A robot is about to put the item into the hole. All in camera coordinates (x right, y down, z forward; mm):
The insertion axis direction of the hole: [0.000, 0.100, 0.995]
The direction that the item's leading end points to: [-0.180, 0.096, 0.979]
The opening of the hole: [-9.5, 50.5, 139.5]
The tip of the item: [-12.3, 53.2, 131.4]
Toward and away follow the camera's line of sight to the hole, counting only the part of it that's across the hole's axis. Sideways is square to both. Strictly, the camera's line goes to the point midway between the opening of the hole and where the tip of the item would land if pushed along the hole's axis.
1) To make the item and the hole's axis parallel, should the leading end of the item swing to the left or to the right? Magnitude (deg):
10 degrees right
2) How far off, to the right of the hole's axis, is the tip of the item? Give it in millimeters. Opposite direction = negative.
-2
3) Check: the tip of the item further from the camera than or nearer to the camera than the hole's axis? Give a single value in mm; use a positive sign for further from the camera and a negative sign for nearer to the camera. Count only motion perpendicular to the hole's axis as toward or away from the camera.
+4
